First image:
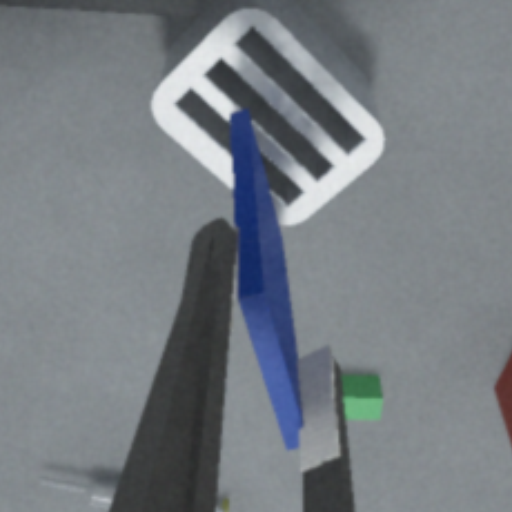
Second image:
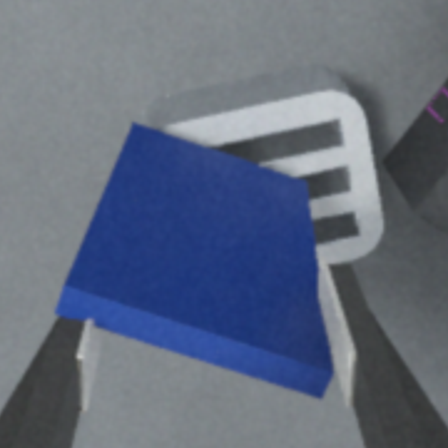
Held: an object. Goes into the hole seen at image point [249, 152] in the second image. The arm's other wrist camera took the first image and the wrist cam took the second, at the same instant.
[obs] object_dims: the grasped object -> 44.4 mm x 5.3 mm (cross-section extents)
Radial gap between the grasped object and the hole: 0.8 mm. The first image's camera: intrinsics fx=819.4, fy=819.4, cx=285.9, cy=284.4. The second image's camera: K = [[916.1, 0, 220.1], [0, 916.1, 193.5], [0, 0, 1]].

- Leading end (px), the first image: [257, 178]
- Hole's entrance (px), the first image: [241, 149]
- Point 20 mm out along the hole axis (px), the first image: [238, 182]
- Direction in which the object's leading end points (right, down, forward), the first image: [-0.07, -0.59, 0.80]
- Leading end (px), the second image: [216, 161]
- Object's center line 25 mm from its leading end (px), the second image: [212, 199]
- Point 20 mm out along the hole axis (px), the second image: [253, 177]
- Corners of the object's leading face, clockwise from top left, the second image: [133, 121], [306, 180], [298, 199], [126, 141]
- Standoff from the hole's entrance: 5.3 mm
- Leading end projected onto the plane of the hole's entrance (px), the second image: [216, 154]
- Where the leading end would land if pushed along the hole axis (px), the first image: [258, 170]

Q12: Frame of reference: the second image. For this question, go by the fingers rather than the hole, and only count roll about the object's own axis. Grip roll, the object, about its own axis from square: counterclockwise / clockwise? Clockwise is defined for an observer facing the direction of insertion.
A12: Clockwise

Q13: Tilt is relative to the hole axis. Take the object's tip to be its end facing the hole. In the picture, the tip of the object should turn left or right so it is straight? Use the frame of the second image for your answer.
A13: left

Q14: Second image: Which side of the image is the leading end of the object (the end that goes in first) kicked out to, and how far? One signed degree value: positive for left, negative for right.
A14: -3.3°

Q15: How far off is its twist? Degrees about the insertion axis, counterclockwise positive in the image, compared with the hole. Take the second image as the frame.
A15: -31.8

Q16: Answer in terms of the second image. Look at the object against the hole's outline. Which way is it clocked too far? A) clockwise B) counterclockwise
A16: A

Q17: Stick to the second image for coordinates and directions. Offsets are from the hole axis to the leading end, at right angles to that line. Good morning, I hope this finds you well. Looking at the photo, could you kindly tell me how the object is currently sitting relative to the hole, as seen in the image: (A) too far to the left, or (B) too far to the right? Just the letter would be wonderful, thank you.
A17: A

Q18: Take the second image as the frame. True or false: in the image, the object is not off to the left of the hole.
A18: False

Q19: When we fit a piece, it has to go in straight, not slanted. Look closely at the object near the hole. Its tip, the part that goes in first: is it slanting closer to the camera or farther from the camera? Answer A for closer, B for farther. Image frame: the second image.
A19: A

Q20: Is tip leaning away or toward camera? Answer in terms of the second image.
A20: toward
